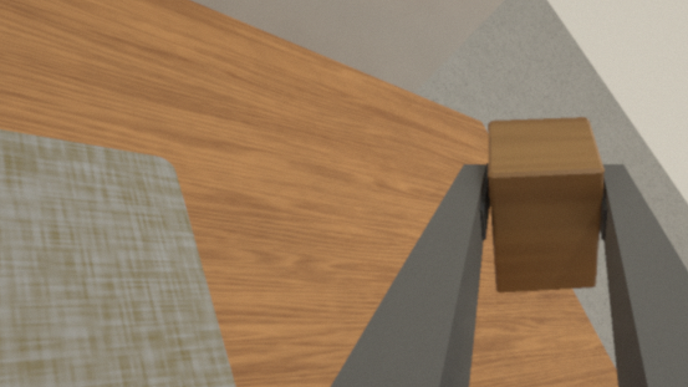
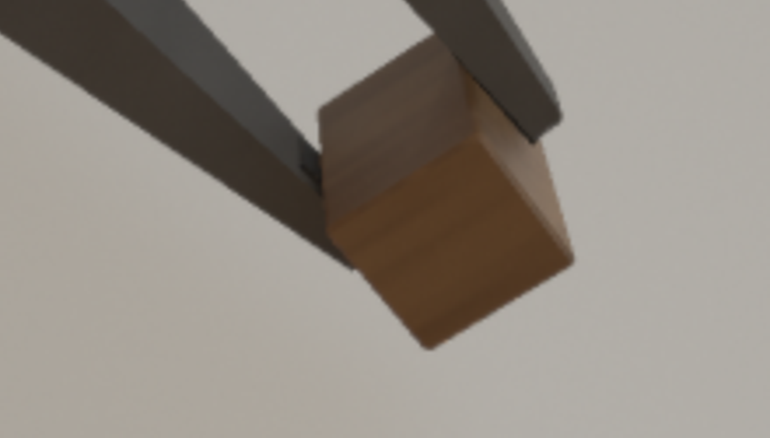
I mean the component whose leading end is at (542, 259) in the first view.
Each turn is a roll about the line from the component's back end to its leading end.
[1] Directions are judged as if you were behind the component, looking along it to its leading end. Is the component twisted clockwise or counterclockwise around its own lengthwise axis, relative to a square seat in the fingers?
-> counterclockwise

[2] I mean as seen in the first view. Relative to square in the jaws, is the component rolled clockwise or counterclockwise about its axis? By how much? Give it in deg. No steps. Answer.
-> counterclockwise, 4.6 deg
